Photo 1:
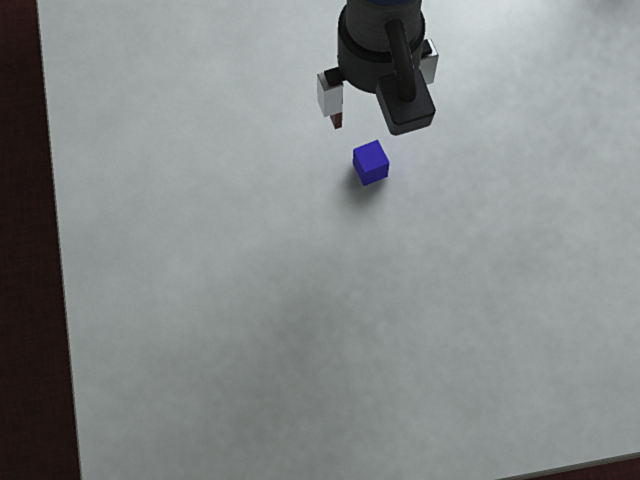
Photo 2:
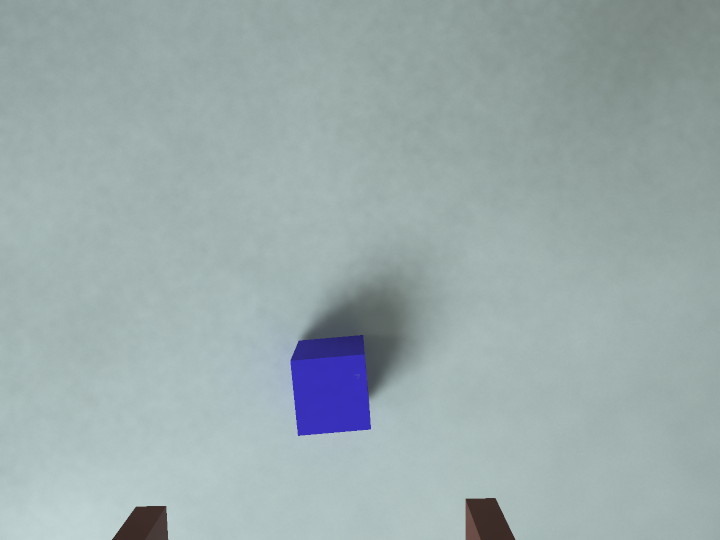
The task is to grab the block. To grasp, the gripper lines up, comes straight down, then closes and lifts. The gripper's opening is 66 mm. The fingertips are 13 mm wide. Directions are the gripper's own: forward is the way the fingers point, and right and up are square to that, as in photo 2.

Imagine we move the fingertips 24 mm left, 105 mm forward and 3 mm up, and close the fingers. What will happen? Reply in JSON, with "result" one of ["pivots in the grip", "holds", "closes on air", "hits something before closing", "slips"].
{"result": "hits something before closing"}

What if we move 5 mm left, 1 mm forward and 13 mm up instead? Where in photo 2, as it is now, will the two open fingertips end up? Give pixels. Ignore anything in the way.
(144, 473) and (440, 466)

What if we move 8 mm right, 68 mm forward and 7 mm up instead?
(255, 400) and (452, 395)

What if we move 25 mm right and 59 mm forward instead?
(304, 430) and (509, 426)

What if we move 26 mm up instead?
(163, 417) and (463, 410)

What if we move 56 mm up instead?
(156, 281) and (463, 274)
